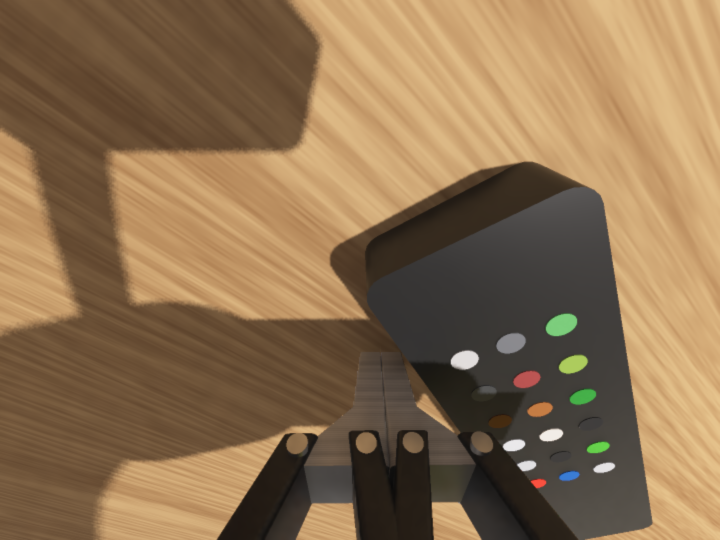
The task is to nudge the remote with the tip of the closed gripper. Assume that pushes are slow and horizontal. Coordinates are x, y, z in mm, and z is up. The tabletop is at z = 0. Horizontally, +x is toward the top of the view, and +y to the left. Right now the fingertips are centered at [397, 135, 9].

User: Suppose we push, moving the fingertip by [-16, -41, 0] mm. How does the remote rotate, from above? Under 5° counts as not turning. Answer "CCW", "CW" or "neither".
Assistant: CW

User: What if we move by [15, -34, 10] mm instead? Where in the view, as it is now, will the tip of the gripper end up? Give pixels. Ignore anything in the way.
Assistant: [511, 364]

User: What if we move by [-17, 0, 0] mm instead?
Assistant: [377, 404]

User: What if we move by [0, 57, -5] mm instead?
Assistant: [206, 360]
